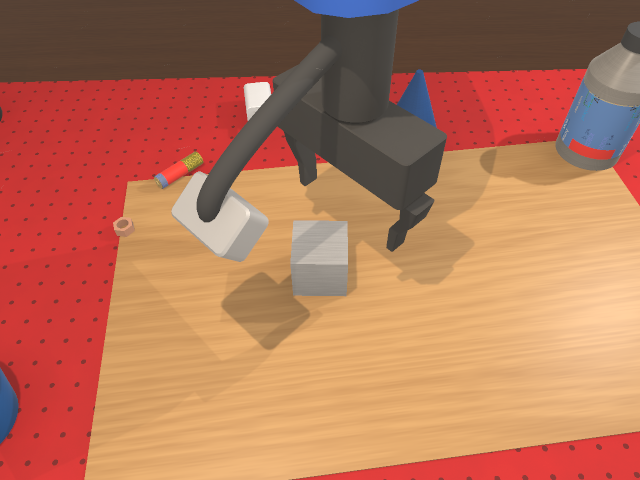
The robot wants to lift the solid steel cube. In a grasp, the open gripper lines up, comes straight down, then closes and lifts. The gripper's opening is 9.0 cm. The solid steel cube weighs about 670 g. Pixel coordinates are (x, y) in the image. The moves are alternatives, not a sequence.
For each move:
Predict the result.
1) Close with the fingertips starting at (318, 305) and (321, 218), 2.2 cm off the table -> It's held firmly, and lifts cleanly.
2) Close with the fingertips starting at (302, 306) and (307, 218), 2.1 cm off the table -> It's held firmly, and lifts cleanly.
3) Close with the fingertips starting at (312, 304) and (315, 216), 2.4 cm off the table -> It's held firmly, and lifts cleanly.
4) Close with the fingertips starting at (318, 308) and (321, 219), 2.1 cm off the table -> It's held firmly, and lifts cleanly.
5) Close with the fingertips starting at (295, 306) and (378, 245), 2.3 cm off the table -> It slips out as the fingers close.
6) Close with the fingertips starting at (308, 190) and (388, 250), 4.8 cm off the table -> The fingers miss it, and close on air.
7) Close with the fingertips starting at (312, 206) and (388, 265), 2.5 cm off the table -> It slips out as the fingers close.
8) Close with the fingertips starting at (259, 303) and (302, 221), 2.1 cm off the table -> It slips out as the fingers close.
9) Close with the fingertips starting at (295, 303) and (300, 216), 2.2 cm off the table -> It's held firmly, and lifts cleanly.
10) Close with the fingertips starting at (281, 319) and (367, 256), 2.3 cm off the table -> It slips out as the fingers close.
